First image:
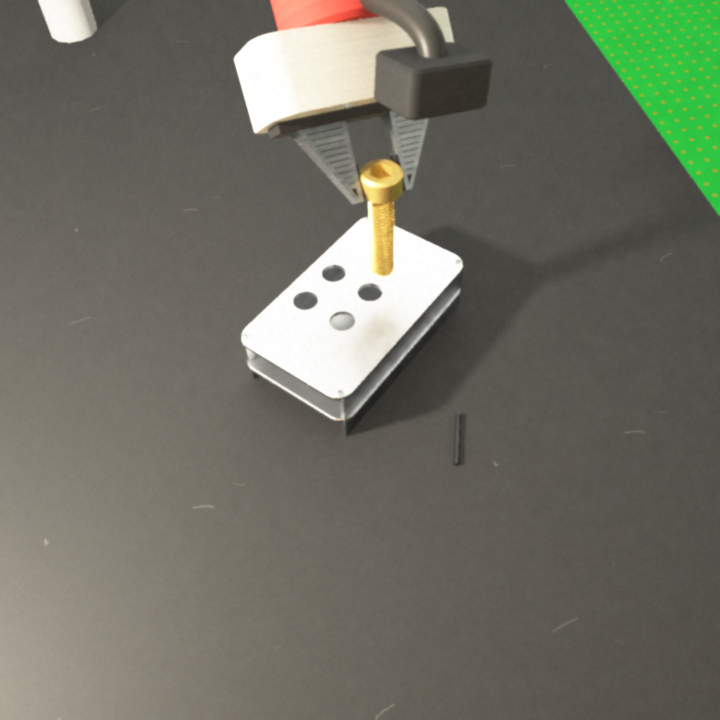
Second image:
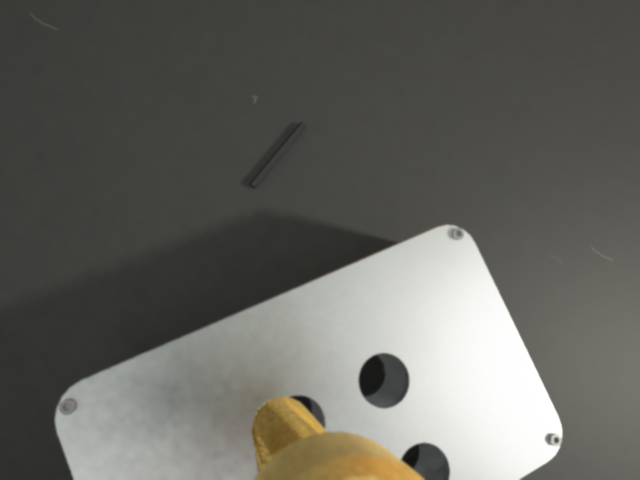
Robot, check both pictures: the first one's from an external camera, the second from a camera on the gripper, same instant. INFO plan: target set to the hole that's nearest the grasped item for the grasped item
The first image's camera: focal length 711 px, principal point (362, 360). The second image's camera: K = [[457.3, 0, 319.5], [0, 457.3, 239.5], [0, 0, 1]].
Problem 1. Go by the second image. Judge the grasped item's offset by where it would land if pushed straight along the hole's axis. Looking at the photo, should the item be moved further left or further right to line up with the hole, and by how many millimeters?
Further right, 7.5 mm
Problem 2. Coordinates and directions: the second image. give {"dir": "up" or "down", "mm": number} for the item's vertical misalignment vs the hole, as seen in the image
{"dir": "up", "mm": 3.9}
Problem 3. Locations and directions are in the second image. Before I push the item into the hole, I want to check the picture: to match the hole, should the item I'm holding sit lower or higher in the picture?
lower
